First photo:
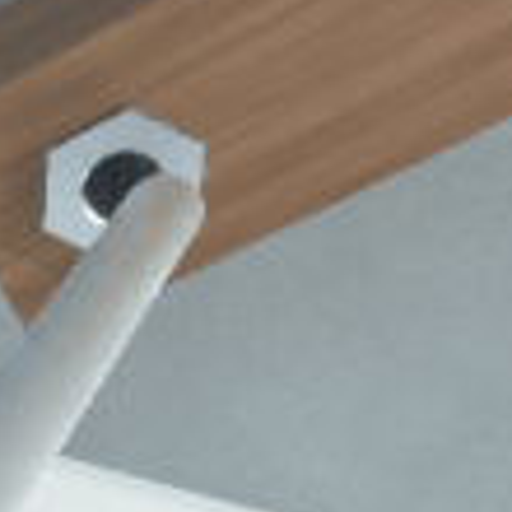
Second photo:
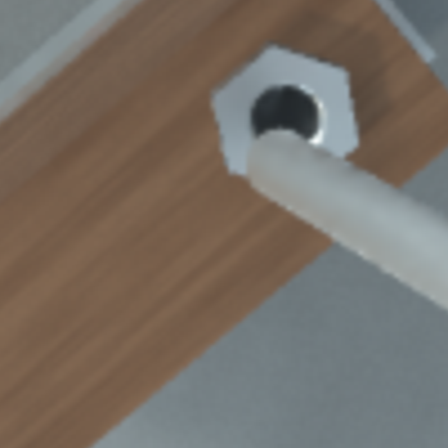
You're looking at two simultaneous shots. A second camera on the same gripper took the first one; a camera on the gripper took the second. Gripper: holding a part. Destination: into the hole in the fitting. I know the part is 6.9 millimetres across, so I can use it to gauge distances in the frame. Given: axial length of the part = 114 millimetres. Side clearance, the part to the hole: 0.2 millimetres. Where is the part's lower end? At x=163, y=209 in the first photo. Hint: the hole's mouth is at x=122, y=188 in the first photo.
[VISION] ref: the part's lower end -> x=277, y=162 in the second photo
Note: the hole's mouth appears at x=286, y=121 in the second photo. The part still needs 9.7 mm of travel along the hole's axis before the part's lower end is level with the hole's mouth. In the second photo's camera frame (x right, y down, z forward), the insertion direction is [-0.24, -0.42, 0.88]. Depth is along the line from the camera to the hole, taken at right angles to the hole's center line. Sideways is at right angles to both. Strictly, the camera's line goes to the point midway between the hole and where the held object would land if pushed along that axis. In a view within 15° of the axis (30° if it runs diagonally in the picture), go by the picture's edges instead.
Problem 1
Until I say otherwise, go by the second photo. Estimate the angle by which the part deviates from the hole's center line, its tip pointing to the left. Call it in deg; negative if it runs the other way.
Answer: 17
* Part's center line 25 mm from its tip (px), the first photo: x=105, y=295
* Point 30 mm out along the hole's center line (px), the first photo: x=162, y=296
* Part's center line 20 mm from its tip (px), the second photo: x=368, y=216
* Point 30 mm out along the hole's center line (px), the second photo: x=331, y=214
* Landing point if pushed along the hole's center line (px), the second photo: x=265, y=134
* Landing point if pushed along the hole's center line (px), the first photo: x=150, y=178
